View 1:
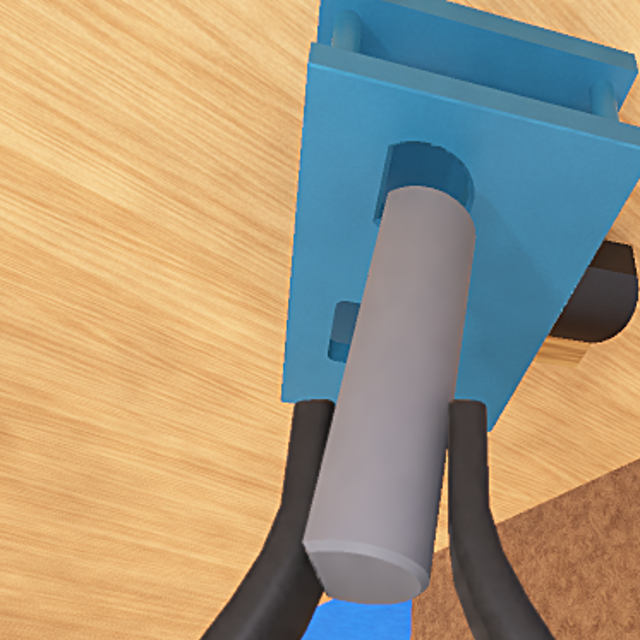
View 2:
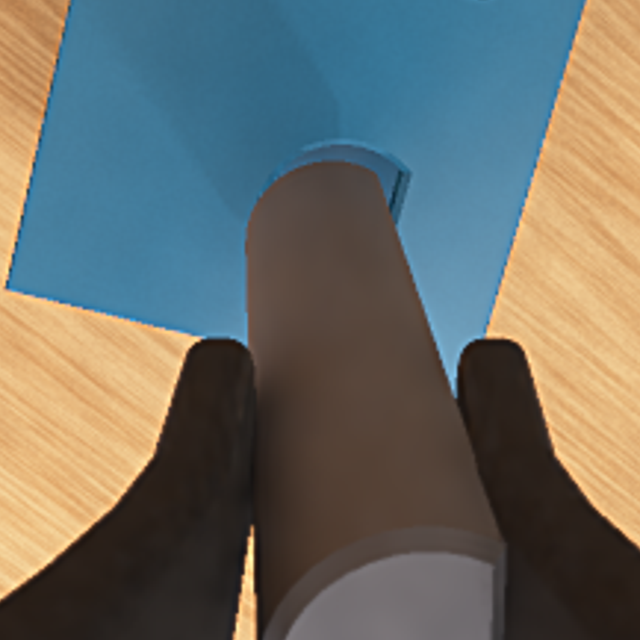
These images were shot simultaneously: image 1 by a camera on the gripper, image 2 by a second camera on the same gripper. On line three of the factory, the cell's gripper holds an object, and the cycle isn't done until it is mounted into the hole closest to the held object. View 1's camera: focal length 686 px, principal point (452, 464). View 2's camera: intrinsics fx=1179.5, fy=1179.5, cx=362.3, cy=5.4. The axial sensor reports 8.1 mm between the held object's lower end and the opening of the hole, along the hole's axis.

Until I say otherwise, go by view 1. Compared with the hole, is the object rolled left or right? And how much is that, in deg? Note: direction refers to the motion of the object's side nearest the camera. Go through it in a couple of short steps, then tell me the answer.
Across its tip, its midline runs from (386, 226) to (459, 232)
Matched to the hole, that would run from (387, 219) to (457, 239)
So it's rolled about 15° left
Answer: left, 15°
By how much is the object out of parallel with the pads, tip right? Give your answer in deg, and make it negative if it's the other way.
6
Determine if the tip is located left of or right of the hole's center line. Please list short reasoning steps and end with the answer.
Tip at (422, 229), hole at (415, 194)
Gap along the axis ≈ 8.1 mm
Pushed straight in, it lands at (423, 199)
Its miss has a component of 7.9 px right
Scale that way ≈ 5.21 px/mm
Offset = 7.9 / 5.21 = 1.5 mm
Answer: right
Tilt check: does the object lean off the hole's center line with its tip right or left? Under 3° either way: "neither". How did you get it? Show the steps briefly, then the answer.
Tip at (422, 229)
50 mm back along its center line: (379, 453)
If it were straight, that would be at (415, 461)
The difference has a component of 36.6 px left
At about 6.66 px/mm, that's 36.6 / 6.66 = 5.5 mm
Its tail end leans asin(5.5 / 50) = 6° that way, so its tip points right
Answer: right
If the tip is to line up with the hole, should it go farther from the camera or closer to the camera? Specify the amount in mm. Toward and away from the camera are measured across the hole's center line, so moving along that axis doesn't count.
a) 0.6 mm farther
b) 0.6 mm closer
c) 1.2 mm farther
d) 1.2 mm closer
d
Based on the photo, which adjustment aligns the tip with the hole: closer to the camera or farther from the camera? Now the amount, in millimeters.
closer, 1.2 mm
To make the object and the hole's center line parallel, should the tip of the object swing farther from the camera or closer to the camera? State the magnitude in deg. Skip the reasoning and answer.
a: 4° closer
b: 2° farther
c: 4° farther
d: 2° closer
d
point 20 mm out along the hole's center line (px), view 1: (412, 270)
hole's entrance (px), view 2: (341, 223)
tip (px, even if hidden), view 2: (328, 236)
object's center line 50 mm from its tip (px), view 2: (378, 485)
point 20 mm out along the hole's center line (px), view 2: (338, 286)
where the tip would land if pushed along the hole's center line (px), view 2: (330, 213)
